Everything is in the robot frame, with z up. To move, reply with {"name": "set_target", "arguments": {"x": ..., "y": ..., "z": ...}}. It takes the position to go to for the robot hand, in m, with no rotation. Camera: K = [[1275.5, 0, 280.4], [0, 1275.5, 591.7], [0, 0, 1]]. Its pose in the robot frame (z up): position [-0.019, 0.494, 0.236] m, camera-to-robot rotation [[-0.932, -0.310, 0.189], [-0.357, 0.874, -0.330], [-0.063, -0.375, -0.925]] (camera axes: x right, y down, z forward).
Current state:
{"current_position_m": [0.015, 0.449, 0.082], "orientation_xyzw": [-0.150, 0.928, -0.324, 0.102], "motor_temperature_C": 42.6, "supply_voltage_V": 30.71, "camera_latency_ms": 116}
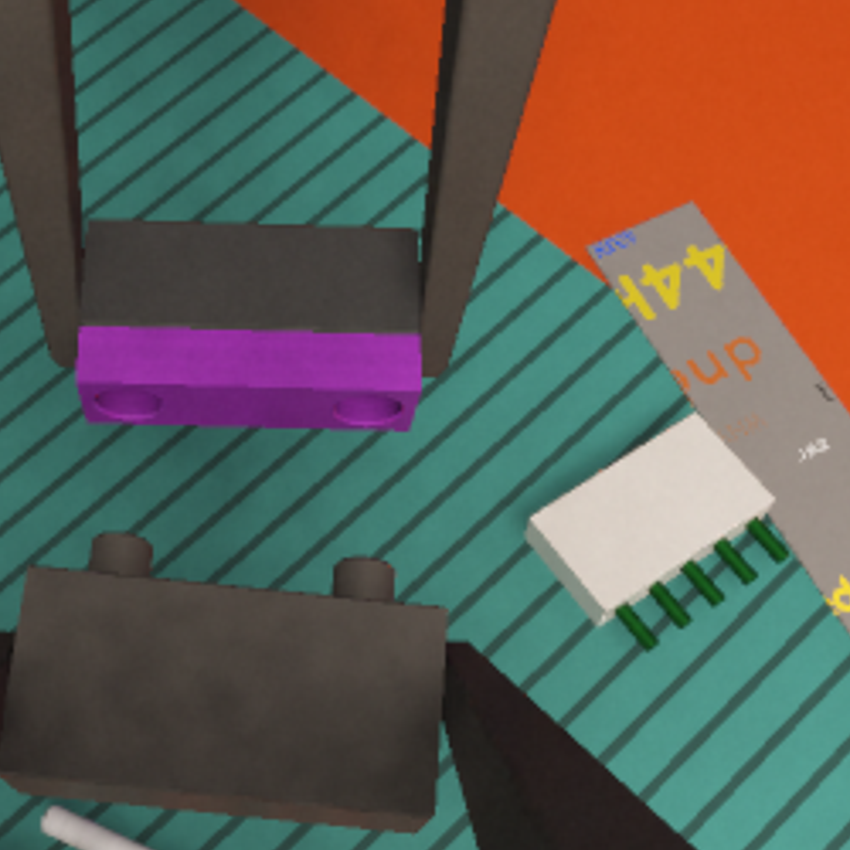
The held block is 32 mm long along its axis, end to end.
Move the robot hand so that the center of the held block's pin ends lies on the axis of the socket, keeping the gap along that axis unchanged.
{"name": "set_target", "arguments": {"x": 0.014, "y": 0.449, "z": 0.085}}
